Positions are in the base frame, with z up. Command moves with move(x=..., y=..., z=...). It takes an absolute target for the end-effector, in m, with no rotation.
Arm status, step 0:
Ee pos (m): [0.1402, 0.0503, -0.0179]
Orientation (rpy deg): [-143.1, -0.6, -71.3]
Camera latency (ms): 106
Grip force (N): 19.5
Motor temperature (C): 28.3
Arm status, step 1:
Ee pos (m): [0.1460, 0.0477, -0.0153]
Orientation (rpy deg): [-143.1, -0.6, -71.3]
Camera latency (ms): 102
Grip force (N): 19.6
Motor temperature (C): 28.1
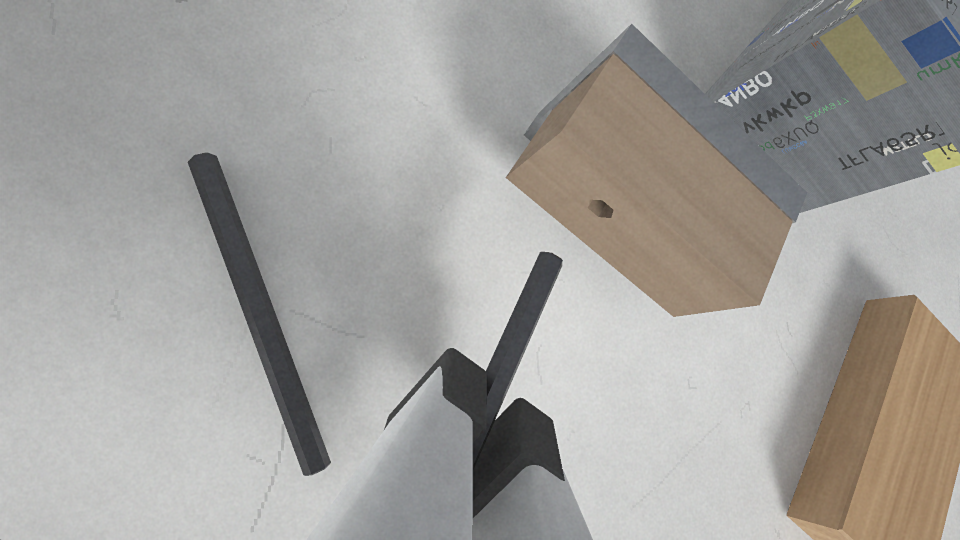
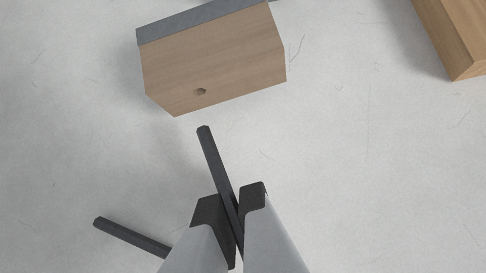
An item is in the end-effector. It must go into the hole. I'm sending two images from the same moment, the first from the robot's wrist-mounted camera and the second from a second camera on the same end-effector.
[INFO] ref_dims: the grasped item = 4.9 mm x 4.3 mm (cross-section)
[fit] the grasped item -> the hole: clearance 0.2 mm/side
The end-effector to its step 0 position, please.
move(x=0.1402, y=0.0503, z=-0.0179)
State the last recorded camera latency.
102 ms
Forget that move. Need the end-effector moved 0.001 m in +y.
move(x=0.1460, y=0.0487, z=-0.0153)
